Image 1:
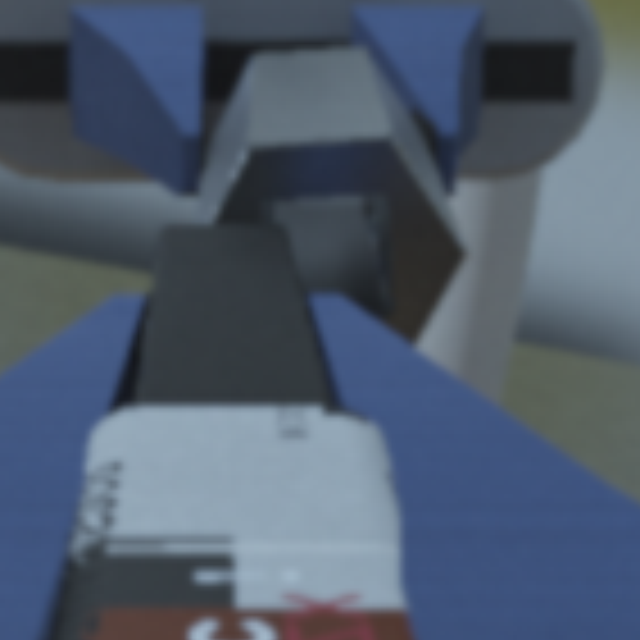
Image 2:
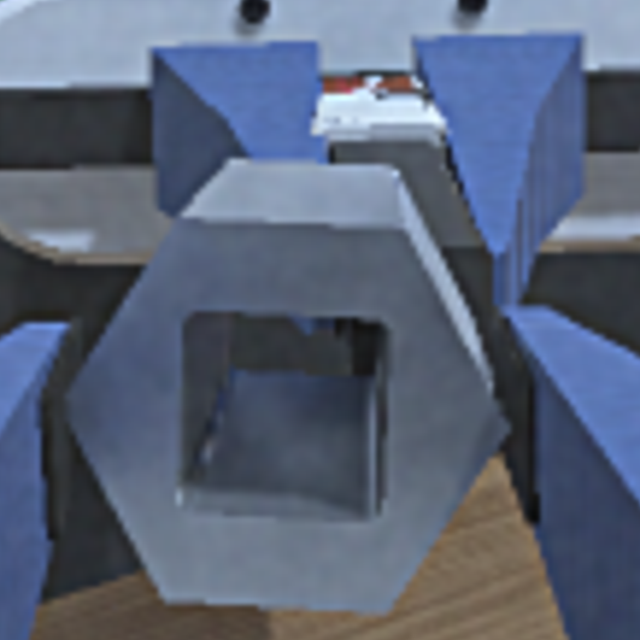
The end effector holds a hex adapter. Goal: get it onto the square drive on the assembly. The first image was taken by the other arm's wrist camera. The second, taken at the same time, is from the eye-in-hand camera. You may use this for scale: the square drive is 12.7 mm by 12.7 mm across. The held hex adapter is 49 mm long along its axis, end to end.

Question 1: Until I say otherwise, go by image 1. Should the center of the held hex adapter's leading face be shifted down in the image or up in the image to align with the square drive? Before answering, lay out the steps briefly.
Leading end at (326, 261), square drive at (223, 287)
Gap along the axis ≈ 1.6 mm
Pushed straight on, it lands at (328, 264)
Its miss has a component of 22.1 px up in the image
Scale that way ≈ 9.85 px/mm
Offset = 22.1 / 9.85 = 2.2 mm
=> Down

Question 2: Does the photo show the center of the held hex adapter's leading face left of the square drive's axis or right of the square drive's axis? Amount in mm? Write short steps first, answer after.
Leading end at (326, 261), square drive at (223, 287)
Gap along the axis ≈ 1.6 mm
Pushed straight on, it lands at (328, 264)
Its miss has a component of 104.4 px right
Scale that way ≈ 10.05 px/mm
Offset = 104.4 / 10.05 = 10.4 mm
=> 10.4 mm right

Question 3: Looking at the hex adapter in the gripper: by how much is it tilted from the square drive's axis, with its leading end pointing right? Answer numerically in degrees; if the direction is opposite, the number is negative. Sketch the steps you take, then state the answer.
Leading end at (326, 261)
30 mm back along its center line: (318, 181)
If it were straight, that would be at (306, 204)
The difference has a component of 11.5 px right
At about 8.3 px/mm, that's 11.5 / 8.3 = 1.4 mm
Its tail end leans asin(1.4 / 30) = 3° that way, so its leading end points left
=> -3

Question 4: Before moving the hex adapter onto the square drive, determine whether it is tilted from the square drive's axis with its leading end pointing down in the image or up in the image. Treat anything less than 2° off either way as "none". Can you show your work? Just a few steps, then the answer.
Leading end at (326, 261)
30 mm back along its center line: (318, 181)
If it were straight, that would be at (306, 204)
The difference has a component of 23.4 px up in the image
At about 8.23 px/mm, that's 23.4 / 8.23 = 2.8 mm
Its tail end leans asin(2.8 / 30) = 5° that way, so its leading end points down in the image
=> Down

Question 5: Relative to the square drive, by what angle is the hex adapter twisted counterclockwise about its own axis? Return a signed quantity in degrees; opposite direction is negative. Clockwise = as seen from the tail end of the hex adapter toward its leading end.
-4

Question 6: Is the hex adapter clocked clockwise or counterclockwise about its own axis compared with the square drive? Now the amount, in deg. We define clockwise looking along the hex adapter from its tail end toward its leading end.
4° clockwise
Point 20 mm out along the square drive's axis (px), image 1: (221, 243)
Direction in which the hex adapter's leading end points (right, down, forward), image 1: [-0.03, 0.28, -0.96]
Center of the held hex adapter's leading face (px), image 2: (305, 301)
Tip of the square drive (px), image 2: (422, 317)
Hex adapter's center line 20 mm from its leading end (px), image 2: (298, 339)
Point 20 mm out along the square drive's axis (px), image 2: (442, 381)
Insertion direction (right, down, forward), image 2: [0.03, -0.20, 0.98]
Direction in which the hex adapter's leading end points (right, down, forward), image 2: [0.08, -0.11, 0.99]
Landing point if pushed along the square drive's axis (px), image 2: (305, 297)
